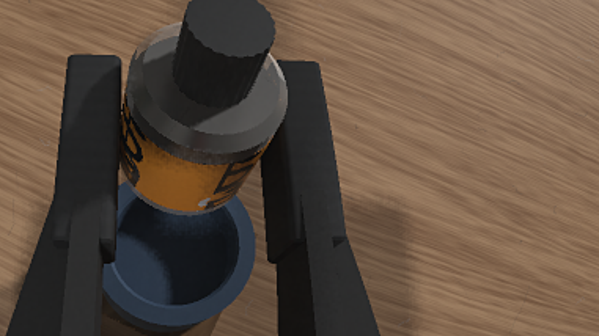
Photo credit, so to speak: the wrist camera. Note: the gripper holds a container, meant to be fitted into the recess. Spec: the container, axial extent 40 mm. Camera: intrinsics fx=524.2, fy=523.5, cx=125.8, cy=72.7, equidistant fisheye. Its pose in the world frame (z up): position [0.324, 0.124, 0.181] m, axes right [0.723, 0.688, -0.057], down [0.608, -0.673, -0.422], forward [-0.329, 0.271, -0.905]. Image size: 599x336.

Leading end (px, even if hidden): [181, 158]
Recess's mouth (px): [174, 243]
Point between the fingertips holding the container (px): [192, 80]
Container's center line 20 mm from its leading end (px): [202, 102]
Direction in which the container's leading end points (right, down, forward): [-0.09, 0.61, 0.79]
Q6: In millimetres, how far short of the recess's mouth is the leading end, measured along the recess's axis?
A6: Hard to tell when looking along the axis: roughly 32 to 47 mm. A look from the side would settle it.
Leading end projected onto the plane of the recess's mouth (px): [165, 218]
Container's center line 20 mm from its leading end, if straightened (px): [193, 113]
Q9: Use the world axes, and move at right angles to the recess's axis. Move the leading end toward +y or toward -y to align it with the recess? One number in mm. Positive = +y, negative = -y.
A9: -4
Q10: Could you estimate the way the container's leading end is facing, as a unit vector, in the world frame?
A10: [0.04, -0.25, -0.97]
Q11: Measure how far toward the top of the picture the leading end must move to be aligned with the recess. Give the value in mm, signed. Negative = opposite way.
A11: -7
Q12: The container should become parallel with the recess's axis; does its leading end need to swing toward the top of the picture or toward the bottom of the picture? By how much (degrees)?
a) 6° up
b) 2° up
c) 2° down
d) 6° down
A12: a
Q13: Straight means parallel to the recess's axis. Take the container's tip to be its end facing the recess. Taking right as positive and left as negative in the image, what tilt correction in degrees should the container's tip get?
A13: 5°
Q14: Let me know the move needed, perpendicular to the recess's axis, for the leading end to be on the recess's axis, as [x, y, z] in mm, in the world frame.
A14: [6.6, -3.6, 0.7]
